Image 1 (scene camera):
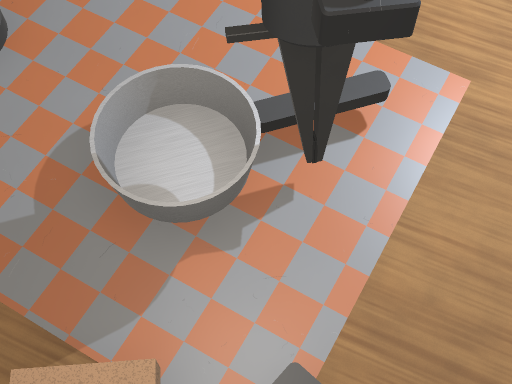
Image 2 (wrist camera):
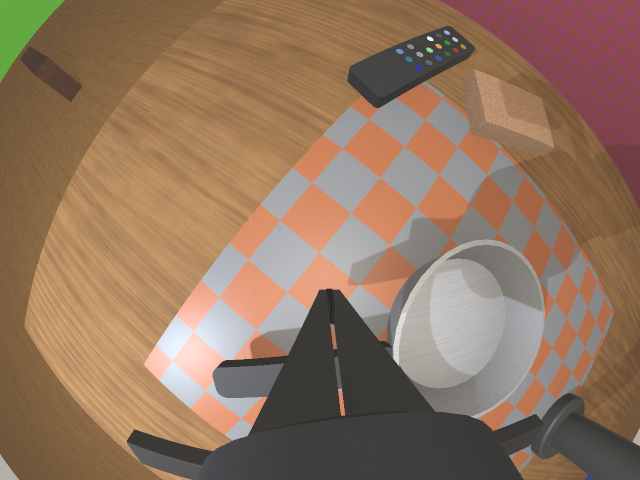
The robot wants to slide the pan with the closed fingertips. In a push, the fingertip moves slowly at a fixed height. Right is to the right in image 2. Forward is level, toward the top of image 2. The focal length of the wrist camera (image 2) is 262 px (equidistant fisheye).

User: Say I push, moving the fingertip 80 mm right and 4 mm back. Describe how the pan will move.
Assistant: It slides, and turns clockwise by about 15° (seen from above).

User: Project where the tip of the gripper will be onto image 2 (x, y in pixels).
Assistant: (446, 299)

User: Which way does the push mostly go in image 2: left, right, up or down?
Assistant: right

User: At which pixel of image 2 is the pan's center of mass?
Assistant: (453, 332)

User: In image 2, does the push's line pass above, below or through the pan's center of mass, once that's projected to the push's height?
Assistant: Above it

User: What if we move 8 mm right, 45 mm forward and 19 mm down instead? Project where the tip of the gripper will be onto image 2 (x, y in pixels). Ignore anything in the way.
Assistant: (338, 229)
